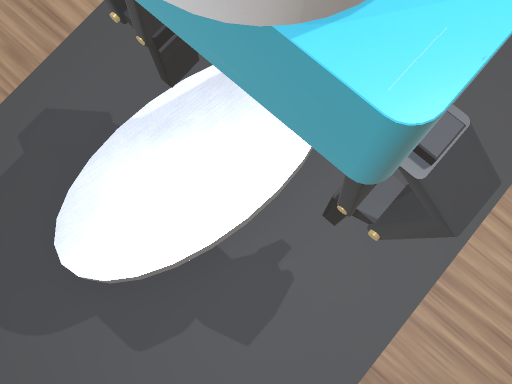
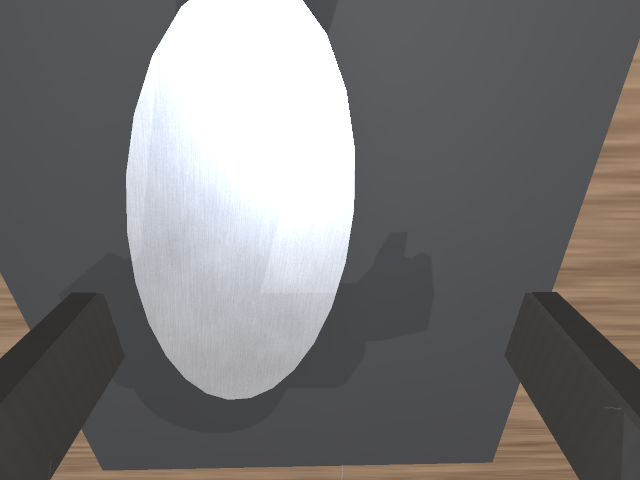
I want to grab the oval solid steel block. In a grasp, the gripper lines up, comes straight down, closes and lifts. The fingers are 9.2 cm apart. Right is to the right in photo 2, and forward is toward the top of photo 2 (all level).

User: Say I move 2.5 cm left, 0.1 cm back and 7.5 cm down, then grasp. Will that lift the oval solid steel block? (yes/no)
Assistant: no

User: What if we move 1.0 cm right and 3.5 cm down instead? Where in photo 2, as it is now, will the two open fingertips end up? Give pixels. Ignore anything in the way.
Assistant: [199, 250] and [491, 250]

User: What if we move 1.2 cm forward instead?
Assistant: [101, 284] and [526, 283]
